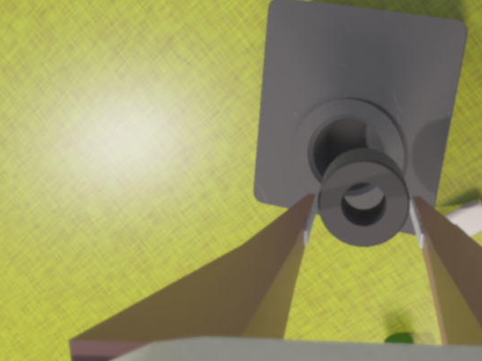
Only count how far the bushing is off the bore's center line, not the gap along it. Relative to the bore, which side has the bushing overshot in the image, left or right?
Right
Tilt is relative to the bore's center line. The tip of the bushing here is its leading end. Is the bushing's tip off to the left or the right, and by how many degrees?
The left, 11°
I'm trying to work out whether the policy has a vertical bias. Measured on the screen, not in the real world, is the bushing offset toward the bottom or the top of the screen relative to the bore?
Bottom
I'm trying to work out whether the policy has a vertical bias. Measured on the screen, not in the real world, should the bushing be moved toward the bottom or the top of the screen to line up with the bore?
Top
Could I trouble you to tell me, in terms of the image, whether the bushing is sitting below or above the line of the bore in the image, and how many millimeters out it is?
Below, 5.9 mm
